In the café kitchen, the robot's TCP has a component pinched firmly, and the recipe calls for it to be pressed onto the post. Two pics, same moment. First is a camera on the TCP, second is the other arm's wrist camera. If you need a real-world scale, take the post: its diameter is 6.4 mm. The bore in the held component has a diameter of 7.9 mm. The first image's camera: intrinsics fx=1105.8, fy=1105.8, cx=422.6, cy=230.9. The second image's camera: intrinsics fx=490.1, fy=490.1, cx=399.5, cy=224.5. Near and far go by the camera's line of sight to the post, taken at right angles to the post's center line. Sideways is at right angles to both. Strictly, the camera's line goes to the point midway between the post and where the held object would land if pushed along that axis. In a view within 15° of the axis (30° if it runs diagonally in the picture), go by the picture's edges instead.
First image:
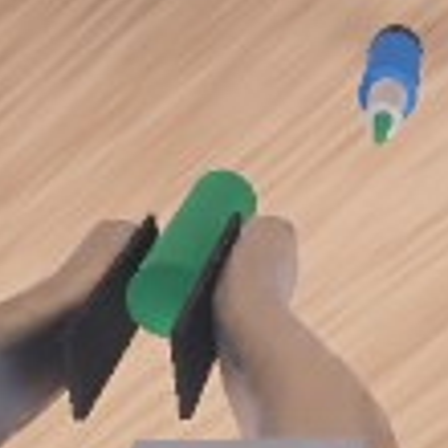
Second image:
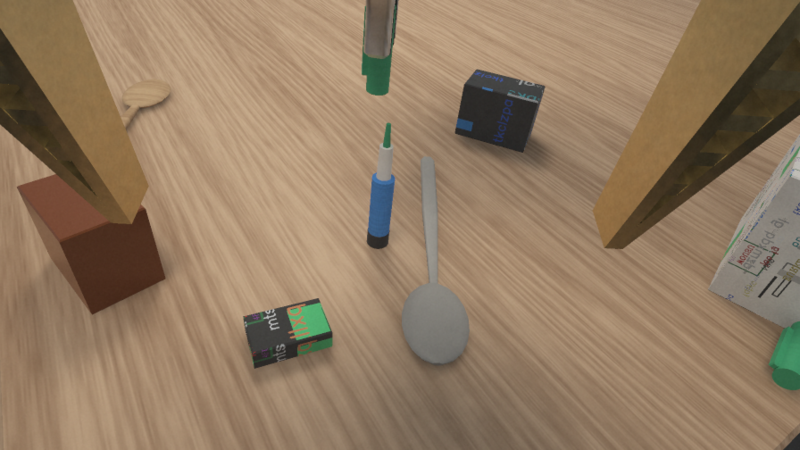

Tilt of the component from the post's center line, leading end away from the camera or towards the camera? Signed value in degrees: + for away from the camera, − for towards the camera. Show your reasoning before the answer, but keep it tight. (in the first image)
If it were straight, the component would be seen about 22° from end-on
It's seen about 22° from end-on
Its back end leans 22 - 22 = 0°
Answer: 0
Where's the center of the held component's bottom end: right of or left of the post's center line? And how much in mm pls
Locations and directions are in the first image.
left, 18.0 mm
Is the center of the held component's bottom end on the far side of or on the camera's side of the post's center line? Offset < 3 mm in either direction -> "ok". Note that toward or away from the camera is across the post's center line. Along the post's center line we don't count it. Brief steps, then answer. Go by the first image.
The first image: leading end at (224, 200), post at (379, 138)
The second image: leading end at (377, 90), post at (388, 123)
Let g be the gap along the axis, d the offset away from the first image's camera, and s the offset to the right in the first image
s ≈ -18.0 mm
In the first image it looks 13.6 mm out along the axis: 0.29 g + 0.94 d + 0.18 s = 13.6
In the second image it looks 13.6 mm out along the axis: 0.89 g + 0.22 d - 0.41 s = 13.6
Solving: g = 2.8 mm, d = 17.1 mm
Answer: far side
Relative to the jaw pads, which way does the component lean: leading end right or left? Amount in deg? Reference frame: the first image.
0°
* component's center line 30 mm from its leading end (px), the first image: (179, 281)
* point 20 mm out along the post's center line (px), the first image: (370, 181)
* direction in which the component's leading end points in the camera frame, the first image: [0.02, -0.36, 0.93]
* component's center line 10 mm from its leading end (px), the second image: (378, 68)
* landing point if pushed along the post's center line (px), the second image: (376, 96)
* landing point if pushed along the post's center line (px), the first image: (227, 194)
